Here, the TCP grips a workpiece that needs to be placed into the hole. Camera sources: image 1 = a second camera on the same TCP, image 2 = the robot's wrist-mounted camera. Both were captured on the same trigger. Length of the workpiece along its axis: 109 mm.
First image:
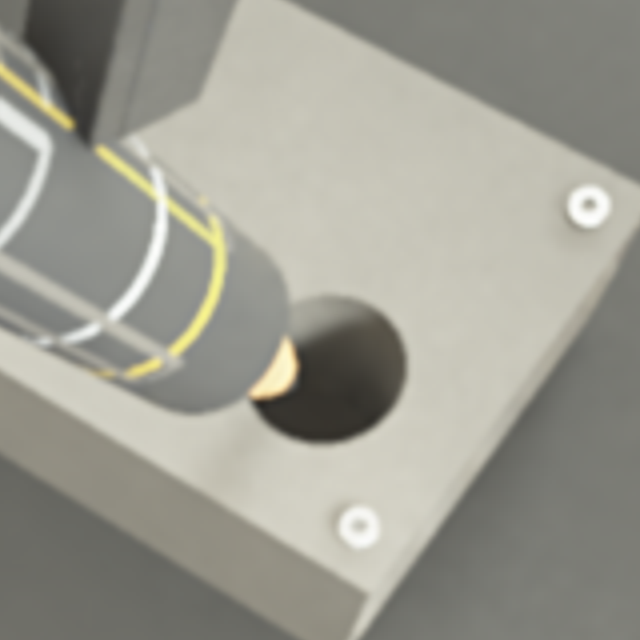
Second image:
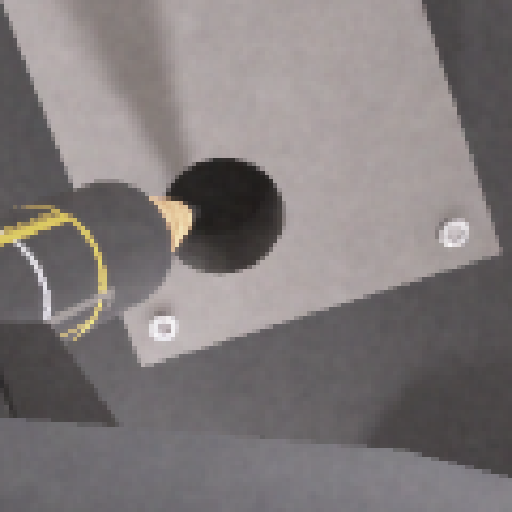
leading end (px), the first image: [289, 382]
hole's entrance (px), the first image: [325, 369]
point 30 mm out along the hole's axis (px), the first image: [358, 238]
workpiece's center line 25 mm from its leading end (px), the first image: [220, 337]
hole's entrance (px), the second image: [221, 216]
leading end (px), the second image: [193, 210]
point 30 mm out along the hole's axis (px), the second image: [236, 267]
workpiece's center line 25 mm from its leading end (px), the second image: [127, 238]
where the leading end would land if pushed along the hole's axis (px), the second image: [193, 209]
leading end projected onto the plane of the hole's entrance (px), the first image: [288, 384]
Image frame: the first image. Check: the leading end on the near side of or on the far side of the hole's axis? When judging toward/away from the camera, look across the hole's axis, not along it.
near side
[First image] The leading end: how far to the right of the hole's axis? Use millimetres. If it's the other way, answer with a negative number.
-3.7
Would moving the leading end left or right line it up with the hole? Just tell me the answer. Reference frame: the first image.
right
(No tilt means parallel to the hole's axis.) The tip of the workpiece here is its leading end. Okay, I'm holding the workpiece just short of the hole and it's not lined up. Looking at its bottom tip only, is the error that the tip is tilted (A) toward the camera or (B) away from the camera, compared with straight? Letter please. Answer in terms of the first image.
B
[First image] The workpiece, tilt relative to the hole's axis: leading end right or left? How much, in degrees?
right, 18°
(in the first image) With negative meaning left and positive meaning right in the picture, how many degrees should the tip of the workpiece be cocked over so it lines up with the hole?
-18°
